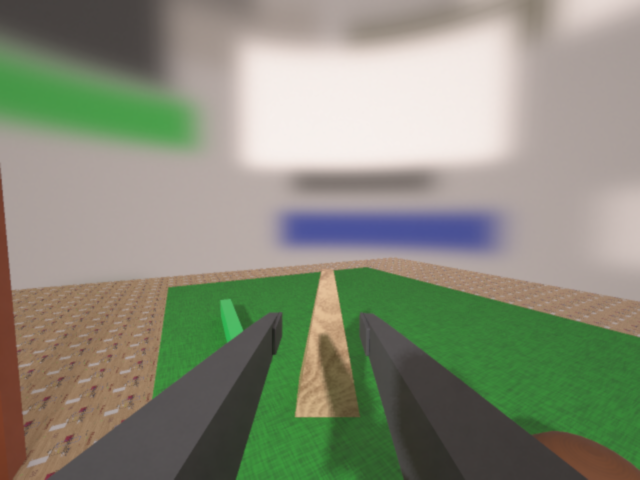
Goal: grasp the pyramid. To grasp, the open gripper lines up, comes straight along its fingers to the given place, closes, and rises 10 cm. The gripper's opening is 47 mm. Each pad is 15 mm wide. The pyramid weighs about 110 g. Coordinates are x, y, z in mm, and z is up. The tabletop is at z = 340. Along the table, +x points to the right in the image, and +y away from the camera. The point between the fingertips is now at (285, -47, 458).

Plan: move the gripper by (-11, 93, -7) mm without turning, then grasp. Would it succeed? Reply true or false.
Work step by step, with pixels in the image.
Open fingertips: (285, 292) and (333, 292)
Their height above the table: 111 mm
Way in: a finger hits the pyramid at (334, 300).
Answer: false
